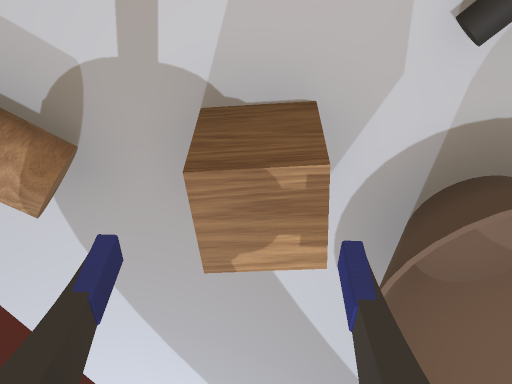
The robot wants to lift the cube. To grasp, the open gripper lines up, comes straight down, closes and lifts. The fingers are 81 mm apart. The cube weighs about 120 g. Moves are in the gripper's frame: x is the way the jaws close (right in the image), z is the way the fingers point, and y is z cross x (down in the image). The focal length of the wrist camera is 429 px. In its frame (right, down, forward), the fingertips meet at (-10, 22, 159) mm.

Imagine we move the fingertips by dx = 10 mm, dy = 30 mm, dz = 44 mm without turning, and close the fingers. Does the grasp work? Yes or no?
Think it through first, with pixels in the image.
Open fingertips: (176, 230) and (339, 234)
Their height above the table: 39 mm
Way in: clear.
The fingers overlap it by 19 mm from their tips.
Width at the pads: 57 mm
Once gripped, the pads press on it head-on.
Weight: about 120 g
Center of mass: (261, 185), 23 mm horizontally from the middle of where it's gripped
The pads can hold that.
Answer: Yes
